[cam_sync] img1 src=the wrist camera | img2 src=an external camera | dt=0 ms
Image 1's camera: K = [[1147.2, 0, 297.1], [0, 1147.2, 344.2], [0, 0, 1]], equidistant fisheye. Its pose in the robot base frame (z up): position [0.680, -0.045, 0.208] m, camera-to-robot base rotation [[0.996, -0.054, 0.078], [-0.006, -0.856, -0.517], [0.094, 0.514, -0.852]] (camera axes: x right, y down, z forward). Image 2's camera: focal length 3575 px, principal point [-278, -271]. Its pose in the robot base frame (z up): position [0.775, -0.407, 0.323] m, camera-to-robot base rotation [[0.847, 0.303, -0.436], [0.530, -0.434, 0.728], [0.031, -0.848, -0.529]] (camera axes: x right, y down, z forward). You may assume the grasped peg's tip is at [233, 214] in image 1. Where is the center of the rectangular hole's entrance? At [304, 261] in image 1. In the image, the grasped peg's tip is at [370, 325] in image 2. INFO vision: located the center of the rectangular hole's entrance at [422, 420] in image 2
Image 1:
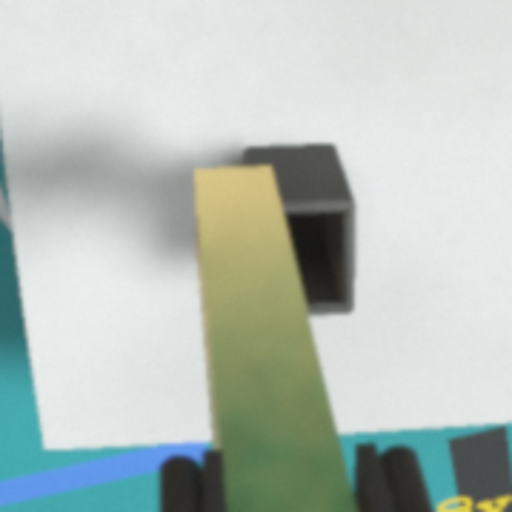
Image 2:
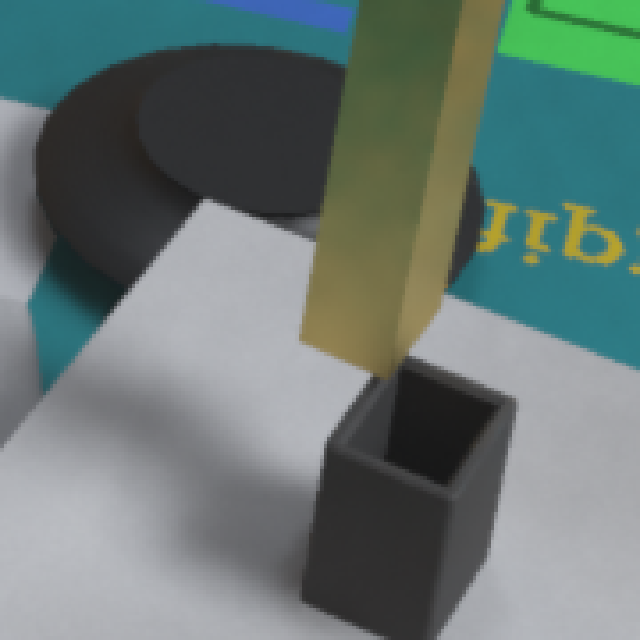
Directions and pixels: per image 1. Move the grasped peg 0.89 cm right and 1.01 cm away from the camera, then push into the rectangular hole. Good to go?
Yes. It's already straight, so go ahead.
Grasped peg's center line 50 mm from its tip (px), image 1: [265, 418]
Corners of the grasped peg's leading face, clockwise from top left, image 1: [193, 169], [271, 166], [270, 259], [196, 262]
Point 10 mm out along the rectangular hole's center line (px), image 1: [311, 294]
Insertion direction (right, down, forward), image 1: [-0.09, -0.51, 0.85]
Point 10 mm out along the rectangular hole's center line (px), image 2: [435, 349]
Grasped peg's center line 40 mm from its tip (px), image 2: [426, 33]
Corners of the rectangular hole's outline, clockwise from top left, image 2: [401, 361], [498, 401], [445, 482], [346, 440]
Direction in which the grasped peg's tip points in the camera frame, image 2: [-0.05, 0.84, 0.54]
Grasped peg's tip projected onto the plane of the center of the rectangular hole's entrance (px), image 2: [367, 338]
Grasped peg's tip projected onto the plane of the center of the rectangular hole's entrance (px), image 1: [232, 209]

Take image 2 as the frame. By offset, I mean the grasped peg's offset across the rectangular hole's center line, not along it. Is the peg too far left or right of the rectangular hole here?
left

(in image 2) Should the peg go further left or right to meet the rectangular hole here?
right
